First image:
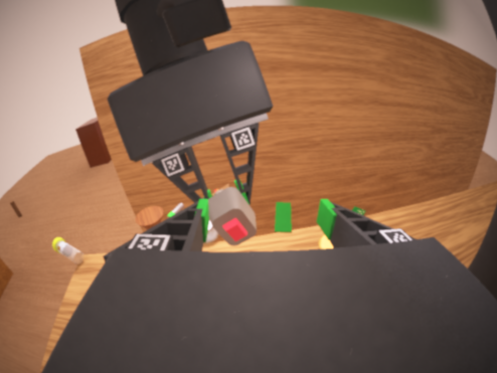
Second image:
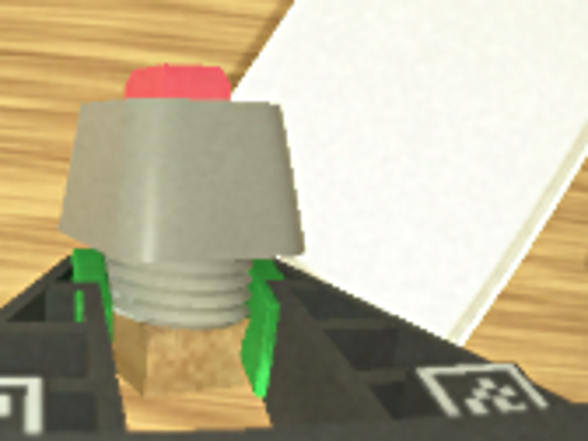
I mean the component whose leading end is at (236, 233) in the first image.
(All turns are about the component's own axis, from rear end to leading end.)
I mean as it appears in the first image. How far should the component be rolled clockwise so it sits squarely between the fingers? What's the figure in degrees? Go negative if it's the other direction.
14
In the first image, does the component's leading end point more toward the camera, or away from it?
Toward
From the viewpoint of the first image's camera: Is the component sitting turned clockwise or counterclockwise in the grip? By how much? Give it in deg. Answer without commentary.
Counterclockwise, 14 deg
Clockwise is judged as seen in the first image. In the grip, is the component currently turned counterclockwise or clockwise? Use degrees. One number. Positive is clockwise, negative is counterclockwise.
-14
